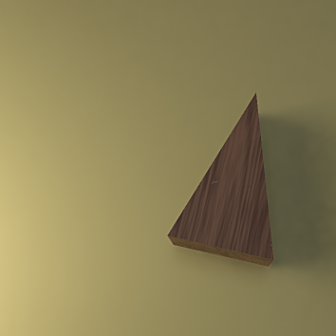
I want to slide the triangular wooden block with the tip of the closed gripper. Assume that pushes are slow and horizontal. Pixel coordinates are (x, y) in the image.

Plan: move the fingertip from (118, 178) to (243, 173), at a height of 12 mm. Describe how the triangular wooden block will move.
It slides, and turns clockwise by about 40° (seen from above).
